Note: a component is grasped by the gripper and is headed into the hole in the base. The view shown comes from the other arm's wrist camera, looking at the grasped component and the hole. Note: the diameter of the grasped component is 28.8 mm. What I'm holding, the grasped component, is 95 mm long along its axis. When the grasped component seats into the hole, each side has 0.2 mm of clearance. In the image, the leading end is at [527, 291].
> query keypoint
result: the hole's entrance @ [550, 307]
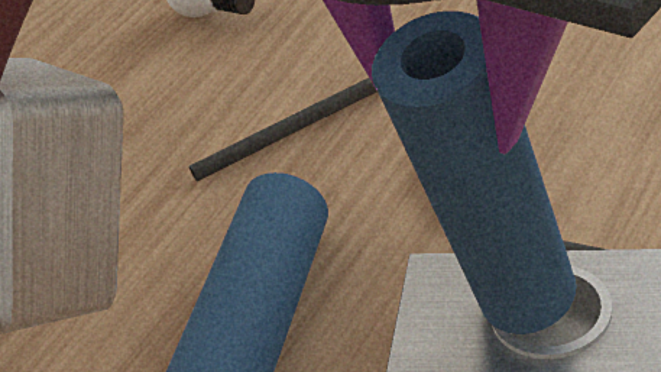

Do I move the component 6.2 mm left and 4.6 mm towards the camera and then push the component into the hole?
No. That move goes the wrong way. Swing the component's top 8 degrees right and 9 degrees away from the camera, pivoting on its leading end. Shift the component 6.2 mm right and 4.6 mm towards the camera. Then guide it straight in.

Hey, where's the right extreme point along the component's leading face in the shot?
[575, 281]

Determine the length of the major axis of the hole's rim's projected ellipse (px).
101 px

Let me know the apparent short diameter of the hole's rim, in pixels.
74 px

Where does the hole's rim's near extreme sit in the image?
[555, 345]

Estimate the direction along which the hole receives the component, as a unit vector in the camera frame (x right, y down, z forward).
[0.12, 0.68, 0.73]

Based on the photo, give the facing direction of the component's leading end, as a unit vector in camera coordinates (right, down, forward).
[0.25, 0.54, 0.81]

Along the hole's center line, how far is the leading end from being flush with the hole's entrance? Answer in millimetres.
3.1 mm

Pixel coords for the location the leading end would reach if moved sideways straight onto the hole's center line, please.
[549, 300]

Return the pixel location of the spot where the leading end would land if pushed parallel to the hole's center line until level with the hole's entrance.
[528, 298]
